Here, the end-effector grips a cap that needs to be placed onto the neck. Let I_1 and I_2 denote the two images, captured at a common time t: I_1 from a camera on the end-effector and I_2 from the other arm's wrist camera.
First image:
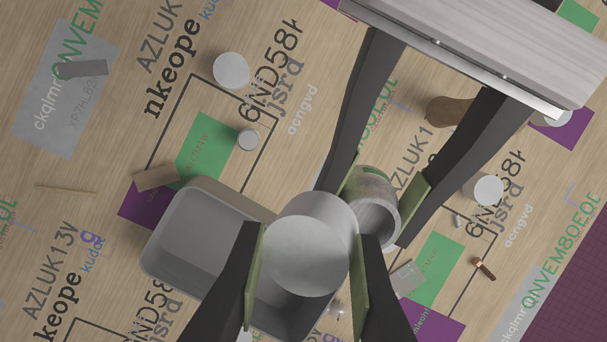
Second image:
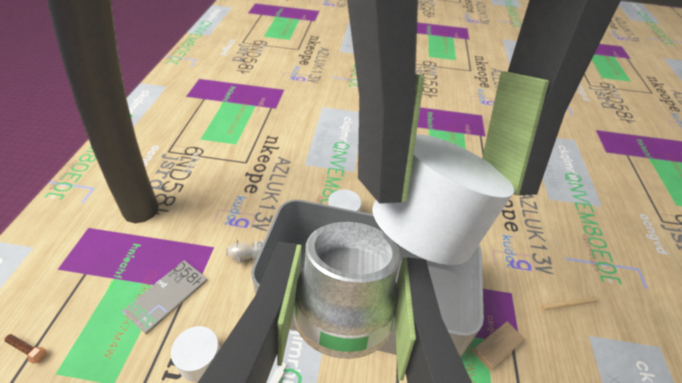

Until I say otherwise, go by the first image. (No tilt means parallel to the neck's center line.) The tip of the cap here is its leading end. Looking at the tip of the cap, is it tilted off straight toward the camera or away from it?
Away

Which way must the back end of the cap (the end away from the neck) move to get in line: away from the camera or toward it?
Away from the camera

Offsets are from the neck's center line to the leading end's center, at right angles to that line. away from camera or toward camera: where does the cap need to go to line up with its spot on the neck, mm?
away from camera, 7 mm

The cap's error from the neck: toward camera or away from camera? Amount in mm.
Toward camera, 7 mm.

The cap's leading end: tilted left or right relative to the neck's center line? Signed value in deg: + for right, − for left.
13
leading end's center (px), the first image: (319, 227)
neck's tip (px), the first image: (367, 226)
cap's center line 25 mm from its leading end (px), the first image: (305, 253)
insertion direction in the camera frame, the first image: [0.04, -0.40, 0.91]
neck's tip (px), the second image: (353, 247)
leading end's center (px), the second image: (421, 228)
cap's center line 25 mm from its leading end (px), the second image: (454, 171)
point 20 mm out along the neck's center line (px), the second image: (360, 201)
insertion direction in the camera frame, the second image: [-0.10, 0.86, 0.50]
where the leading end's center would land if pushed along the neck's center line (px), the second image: (417, 243)
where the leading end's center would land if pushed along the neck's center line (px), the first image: (319, 219)

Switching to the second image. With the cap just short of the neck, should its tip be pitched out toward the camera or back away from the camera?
Back away from the camera

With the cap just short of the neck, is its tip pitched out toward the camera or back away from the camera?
Out toward the camera
